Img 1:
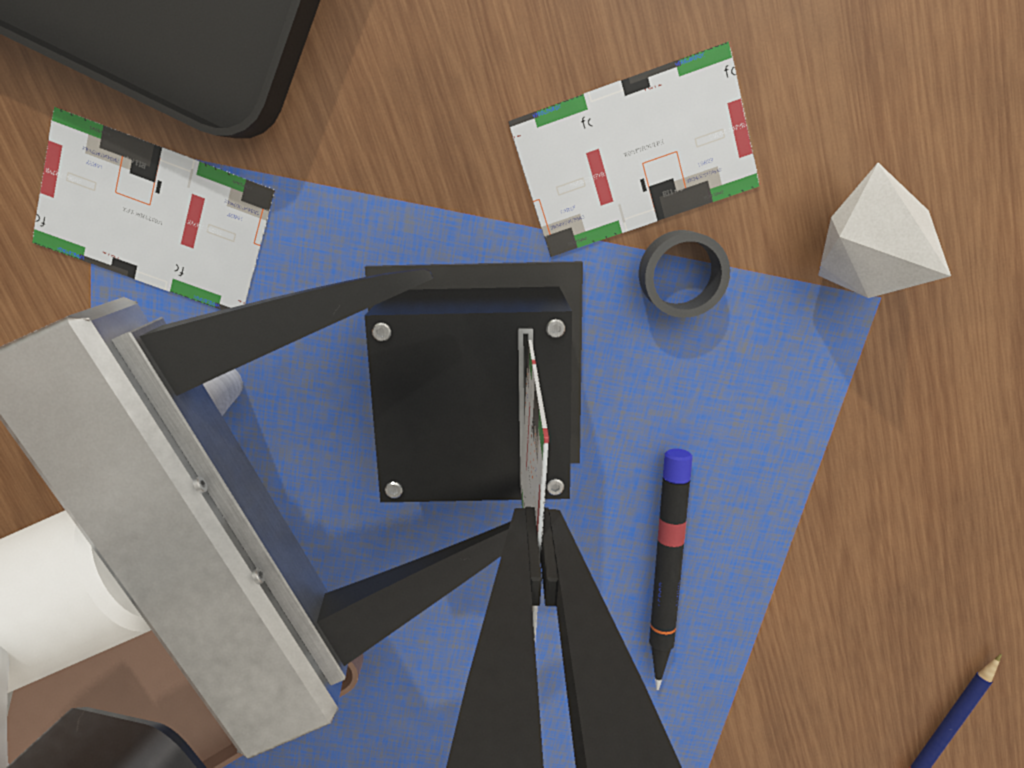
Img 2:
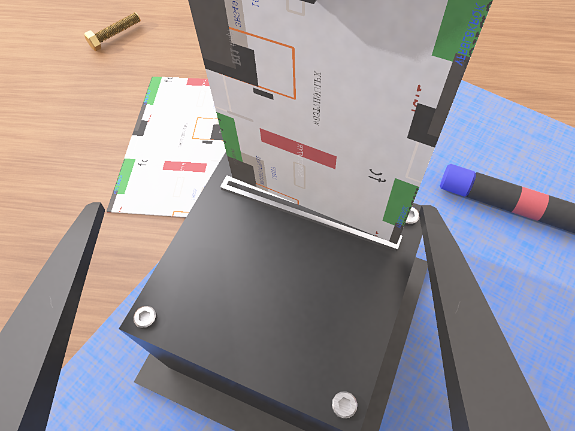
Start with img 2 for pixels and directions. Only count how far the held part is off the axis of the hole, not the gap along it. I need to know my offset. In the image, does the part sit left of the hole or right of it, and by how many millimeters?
Right of it, 1 mm
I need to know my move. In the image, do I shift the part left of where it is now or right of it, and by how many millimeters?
Left of it, 1 mm
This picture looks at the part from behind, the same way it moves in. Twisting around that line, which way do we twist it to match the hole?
Counterclockwise.
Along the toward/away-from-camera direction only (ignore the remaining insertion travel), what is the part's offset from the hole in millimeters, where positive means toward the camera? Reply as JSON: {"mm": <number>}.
{"mm": 1}
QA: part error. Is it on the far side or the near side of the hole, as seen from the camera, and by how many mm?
Near side, 1 mm
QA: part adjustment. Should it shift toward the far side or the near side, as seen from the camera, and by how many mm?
Far side, 1 mm
